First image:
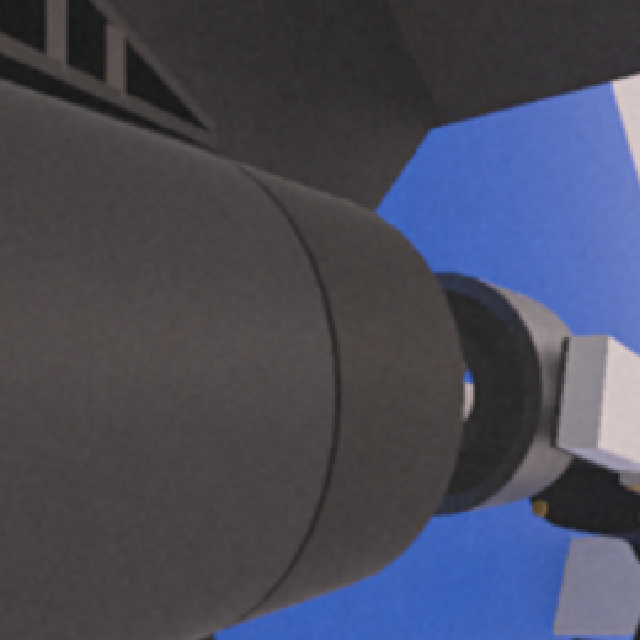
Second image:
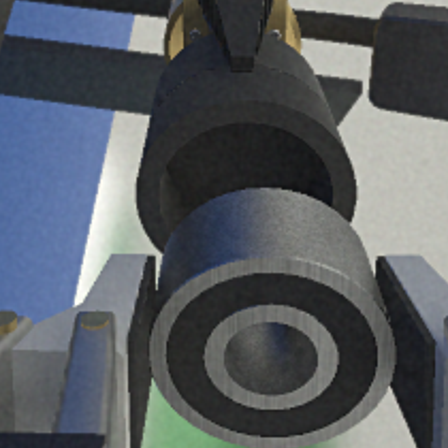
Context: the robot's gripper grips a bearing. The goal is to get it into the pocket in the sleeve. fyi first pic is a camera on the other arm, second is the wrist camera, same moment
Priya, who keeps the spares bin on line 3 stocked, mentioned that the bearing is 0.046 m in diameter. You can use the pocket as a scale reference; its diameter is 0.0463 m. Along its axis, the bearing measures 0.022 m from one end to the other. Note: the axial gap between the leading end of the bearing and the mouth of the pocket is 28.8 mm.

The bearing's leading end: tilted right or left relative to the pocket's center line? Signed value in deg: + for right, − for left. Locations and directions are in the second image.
1.1
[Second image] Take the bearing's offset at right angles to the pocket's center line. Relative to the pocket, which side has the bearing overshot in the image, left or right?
Right
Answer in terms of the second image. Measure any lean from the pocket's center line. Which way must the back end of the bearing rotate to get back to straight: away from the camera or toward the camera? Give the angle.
Away from the camera, 2.6°
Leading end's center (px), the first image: (433, 393)
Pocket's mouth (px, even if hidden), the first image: (301, 393)
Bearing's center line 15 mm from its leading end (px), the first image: (475, 396)
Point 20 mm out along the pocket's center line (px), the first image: (390, 393)
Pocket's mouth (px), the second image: (245, 199)
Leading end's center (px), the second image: (263, 279)
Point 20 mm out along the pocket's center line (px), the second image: (249, 251)
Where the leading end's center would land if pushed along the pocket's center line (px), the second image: (255, 199)
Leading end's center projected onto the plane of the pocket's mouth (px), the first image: (314, 393)
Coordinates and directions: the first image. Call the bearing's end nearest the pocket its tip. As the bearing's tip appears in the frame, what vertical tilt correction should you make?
Tip tilted down
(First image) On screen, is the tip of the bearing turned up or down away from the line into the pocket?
up
